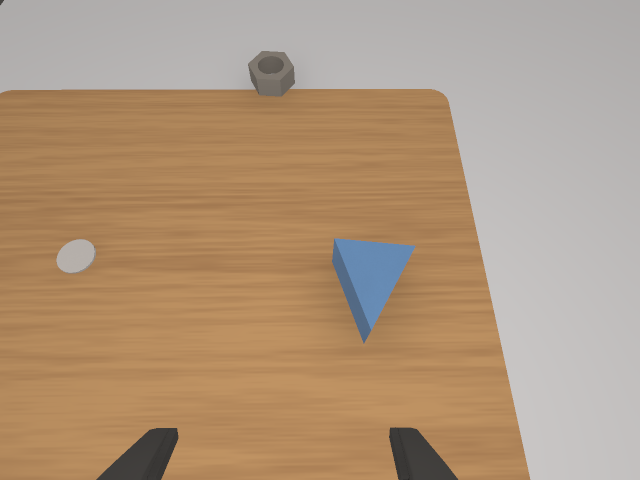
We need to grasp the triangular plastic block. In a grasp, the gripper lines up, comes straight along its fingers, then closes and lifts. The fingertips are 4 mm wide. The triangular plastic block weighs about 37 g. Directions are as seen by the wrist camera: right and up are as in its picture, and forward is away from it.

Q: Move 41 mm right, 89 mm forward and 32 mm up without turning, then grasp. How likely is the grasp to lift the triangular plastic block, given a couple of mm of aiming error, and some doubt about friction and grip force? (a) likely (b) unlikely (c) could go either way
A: c

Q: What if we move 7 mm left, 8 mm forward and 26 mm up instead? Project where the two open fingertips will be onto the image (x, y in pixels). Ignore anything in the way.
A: (166, 341) and (363, 341)

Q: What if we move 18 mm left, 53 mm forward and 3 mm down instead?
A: (181, 380) and (327, 380)

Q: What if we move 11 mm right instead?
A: (215, 432) and (426, 431)

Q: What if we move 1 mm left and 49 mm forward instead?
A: (216, 376) and (366, 376)
